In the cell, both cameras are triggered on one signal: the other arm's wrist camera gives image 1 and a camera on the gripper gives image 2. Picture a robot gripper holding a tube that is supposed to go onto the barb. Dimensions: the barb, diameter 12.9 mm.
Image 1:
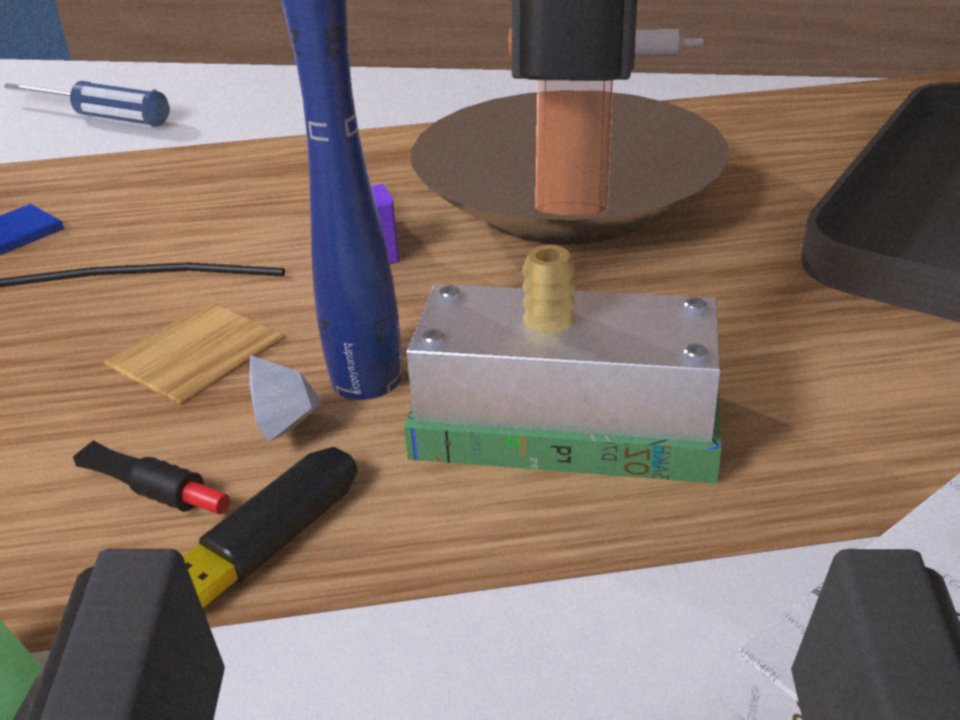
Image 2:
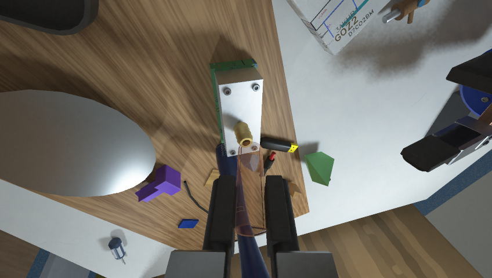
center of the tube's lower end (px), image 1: (571, 208)
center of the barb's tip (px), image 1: (548, 255)
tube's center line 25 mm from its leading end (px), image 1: (574, 98)
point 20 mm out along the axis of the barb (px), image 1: (548, 178)
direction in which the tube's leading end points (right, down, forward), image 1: [0.00, 0.94, 0.34]
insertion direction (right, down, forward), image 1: [0.04, 0.82, 0.57]
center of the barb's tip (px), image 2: (246, 142)
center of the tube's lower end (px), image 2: (250, 149)
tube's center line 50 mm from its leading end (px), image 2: (250, 220)
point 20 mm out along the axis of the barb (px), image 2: (253, 162)
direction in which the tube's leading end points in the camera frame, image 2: [0.01, -0.69, 0.72]
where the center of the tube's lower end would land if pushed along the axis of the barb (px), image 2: (245, 137)
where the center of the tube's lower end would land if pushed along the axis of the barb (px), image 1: (571, 255)
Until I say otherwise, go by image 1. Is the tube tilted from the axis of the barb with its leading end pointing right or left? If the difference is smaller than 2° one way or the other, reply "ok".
ok
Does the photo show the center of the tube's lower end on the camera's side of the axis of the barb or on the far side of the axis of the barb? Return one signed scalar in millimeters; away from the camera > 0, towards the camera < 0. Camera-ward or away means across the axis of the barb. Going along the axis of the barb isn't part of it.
-0.3
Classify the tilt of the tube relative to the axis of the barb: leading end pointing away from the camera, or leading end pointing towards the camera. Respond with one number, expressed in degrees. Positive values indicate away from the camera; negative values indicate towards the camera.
-15
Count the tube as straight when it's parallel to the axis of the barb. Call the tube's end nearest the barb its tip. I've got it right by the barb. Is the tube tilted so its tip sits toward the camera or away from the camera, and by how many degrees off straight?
Tip toward the camera, 15°
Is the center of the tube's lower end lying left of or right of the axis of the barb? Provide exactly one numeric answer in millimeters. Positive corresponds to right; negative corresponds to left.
+5.4
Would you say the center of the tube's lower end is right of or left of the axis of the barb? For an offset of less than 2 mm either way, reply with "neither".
right
